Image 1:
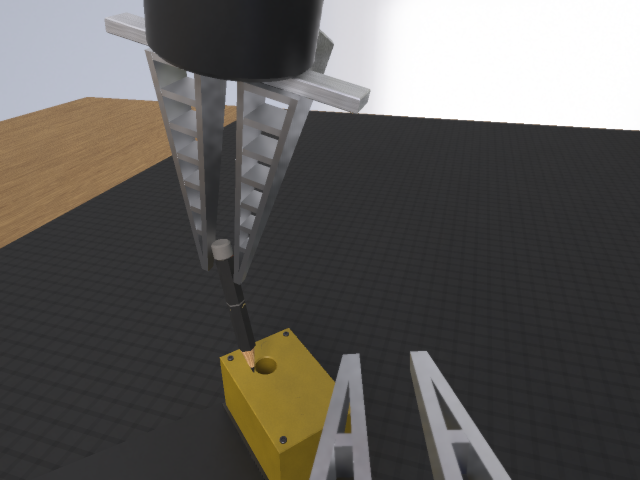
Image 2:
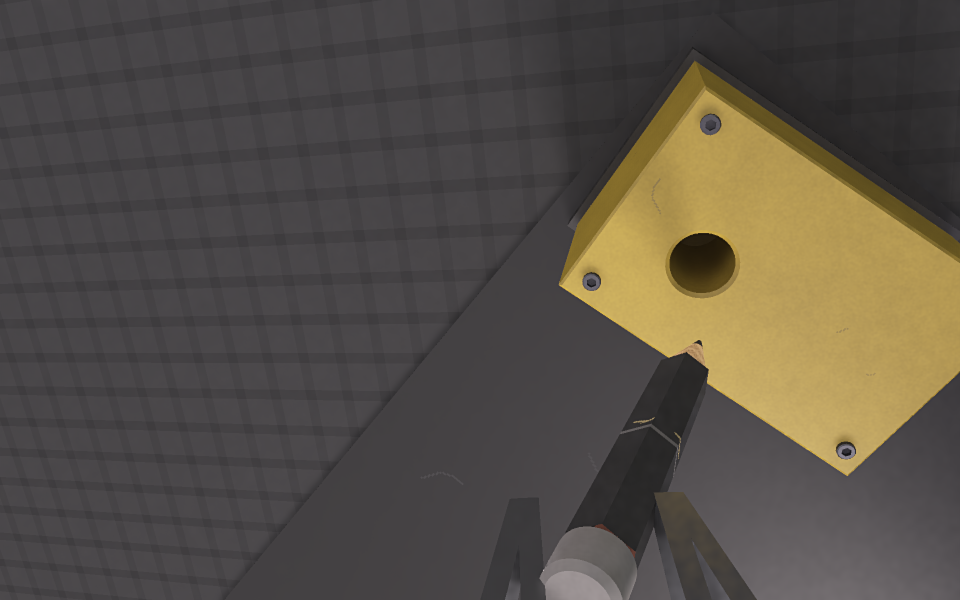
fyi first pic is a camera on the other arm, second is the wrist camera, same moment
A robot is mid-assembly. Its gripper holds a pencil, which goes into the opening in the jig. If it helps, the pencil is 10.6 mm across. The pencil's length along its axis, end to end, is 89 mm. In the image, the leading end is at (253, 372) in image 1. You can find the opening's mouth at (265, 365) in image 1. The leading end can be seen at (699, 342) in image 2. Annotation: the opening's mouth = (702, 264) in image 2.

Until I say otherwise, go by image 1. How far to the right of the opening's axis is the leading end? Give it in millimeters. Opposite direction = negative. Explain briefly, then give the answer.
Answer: Leading end at (253, 372), opening at (265, 365)
Gap along the axis ≈ 8.7 mm
Pushed straight in, it lands at (254, 381)
Its miss has a component of 12.5 px left
Scale that way ≈ 1.58 px/mm
Offset = 12.5 / 1.58 = 7.9 mm
Answer: -7.9
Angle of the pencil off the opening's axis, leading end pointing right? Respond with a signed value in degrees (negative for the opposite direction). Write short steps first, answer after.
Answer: Leading end at (253, 372)
50 mm back along its center line: (236, 304)
If it were straight, that would be at (248, 310)
The difference has a component of 12.6 px left
At about 1.79 px/mm, that's 12.6 / 1.79 = 7.0 mm
Its rear end leans asin(7.0 / 50) = 8° that way, so its leading end points right
Answer: +8
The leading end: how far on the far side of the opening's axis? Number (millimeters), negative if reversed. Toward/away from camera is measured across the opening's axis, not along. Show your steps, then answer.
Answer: Image 1: leading end at (253, 372), opening at (265, 365)
Image 2: leading end at (699, 342), opening at (702, 264)
Let g be the gap along the axis, d the offset away from image 1's camera, and s the offset to the right in image 1
s ≈ -7.9 mm
In image 1 it looks -3.4 mm out along the axis: 0.67 g + 0.74 d + 0.01 s = -3.4
In image 2 it looks 16.5 mm out along the axis: 0.34 g - 0.88 d - 0.33 s = 16.5
Solving: g = 8.7 mm, d = -12.4 mm
Answer: -12.4
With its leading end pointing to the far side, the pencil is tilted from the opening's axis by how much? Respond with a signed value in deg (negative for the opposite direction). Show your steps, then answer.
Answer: Leading end at (253, 372)
50 mm back along its center line: (236, 304)
If it were straight, that would be at (248, 310)
The difference has a component of 9.5 px to the far side
At about 1.16 px/mm, that's 9.5 / 1.16 = 8.2 mm
Its rear end leans asin(8.2 / 50) = 9° that way, so its leading end points to the near side
Answer: -9
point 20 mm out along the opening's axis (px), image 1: (264, 343)
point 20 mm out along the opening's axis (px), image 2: (707, 298)
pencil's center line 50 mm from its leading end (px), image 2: (649, 449)
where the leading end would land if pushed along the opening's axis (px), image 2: (697, 326)
